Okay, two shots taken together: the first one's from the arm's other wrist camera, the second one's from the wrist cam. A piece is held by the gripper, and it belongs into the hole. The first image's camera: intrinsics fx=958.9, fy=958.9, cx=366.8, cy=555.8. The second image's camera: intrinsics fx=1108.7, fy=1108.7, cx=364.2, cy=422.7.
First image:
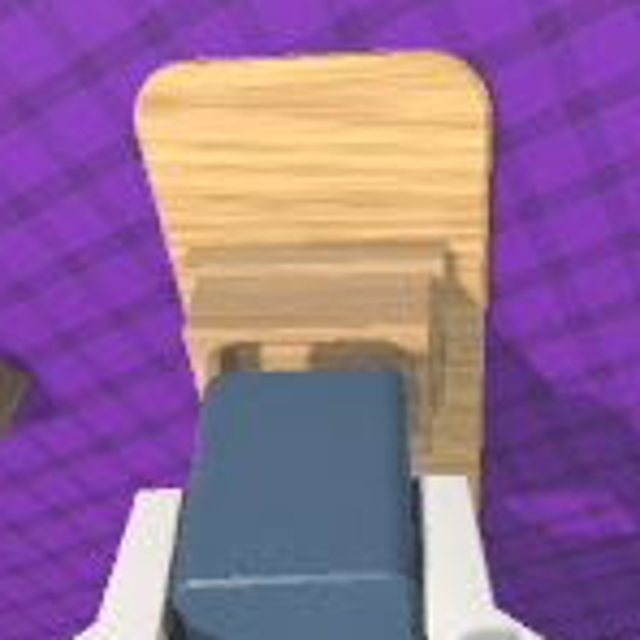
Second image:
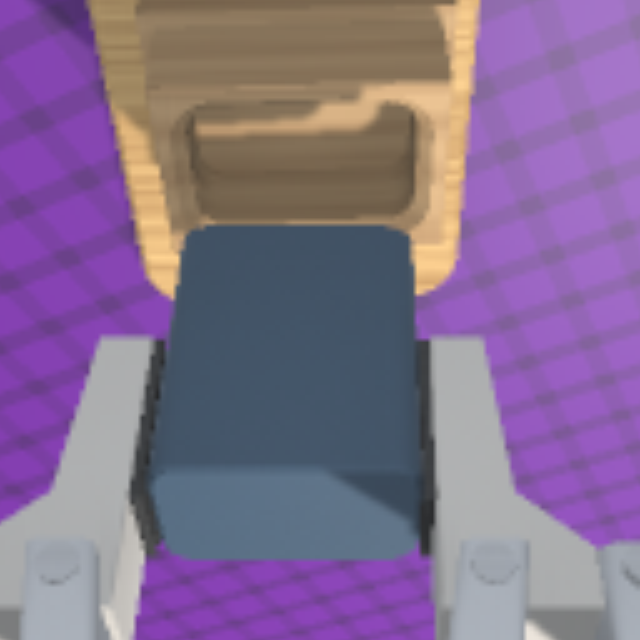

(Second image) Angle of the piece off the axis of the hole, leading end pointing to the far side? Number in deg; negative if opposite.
-0.3

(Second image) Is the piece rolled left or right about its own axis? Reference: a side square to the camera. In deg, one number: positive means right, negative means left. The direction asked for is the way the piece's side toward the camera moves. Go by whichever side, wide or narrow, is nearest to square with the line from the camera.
-4.8

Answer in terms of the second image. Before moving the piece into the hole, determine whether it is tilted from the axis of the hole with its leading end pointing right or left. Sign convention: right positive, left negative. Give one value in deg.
3.1

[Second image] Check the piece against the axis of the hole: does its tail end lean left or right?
left

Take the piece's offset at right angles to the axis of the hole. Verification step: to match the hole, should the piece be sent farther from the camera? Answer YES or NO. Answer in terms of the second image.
NO

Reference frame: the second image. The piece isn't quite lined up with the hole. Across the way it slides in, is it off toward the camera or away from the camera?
away

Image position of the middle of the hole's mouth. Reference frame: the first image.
(314,397)

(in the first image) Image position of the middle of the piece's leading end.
(309,414)

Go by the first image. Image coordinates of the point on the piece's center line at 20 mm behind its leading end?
(304,512)

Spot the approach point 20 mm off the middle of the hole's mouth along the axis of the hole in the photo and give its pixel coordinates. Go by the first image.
(303,486)

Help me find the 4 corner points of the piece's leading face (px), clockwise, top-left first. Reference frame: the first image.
(205,374), (401,364), (405,450), (227,459)

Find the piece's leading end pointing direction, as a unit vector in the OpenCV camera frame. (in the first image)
[0.00, -0.78, 0.62]

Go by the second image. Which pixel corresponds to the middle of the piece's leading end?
(299,276)

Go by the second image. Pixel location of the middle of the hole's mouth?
(304,174)

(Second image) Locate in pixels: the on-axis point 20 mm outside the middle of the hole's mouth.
(307,276)

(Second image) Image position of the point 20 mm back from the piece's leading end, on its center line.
(294,389)

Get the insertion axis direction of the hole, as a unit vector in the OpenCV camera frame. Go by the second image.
[-0.05, -0.78, 0.63]

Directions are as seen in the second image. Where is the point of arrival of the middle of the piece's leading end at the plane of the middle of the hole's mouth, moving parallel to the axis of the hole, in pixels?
(298,217)

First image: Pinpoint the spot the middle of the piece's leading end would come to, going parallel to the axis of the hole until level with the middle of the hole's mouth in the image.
(316,362)

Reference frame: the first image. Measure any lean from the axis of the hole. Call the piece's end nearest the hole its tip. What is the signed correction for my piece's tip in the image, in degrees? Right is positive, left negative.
3.0°

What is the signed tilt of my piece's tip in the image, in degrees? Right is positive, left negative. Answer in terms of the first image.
-3.0°
